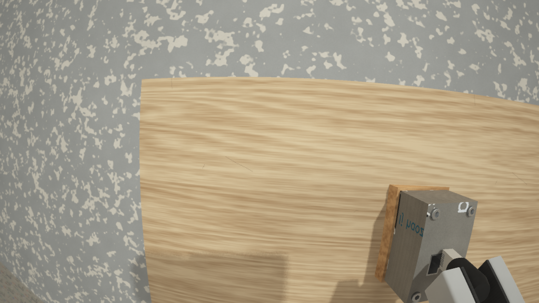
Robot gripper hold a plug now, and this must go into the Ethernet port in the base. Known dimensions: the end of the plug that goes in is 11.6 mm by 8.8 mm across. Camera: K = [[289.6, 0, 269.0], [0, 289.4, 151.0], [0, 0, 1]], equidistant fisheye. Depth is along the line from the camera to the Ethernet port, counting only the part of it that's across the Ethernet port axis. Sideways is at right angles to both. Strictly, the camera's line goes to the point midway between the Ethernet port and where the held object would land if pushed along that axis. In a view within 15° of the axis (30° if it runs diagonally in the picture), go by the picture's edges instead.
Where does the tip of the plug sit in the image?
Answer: [445, 258]
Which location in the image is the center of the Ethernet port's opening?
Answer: [434, 264]
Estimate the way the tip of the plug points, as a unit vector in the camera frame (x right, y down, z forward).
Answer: [0.15, -0.06, 0.99]
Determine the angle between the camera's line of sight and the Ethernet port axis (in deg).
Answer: 47
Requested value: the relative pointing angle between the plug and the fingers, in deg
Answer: 36
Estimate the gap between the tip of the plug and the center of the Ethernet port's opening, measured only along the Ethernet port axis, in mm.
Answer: 2
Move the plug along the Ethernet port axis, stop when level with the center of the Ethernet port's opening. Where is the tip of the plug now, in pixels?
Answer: [443, 256]
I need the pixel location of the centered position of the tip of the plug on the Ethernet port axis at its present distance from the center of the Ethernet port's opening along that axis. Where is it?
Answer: [436, 266]
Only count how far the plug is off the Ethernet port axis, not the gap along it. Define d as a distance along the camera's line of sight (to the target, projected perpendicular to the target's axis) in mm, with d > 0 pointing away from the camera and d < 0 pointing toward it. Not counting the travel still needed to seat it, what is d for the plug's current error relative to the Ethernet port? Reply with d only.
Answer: 2
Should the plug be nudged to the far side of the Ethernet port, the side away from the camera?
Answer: No
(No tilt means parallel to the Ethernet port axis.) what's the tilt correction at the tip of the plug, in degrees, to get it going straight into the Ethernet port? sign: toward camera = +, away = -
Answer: +12°
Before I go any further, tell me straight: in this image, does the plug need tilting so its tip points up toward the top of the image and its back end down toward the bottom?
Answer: No
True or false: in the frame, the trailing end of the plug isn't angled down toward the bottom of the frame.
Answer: False
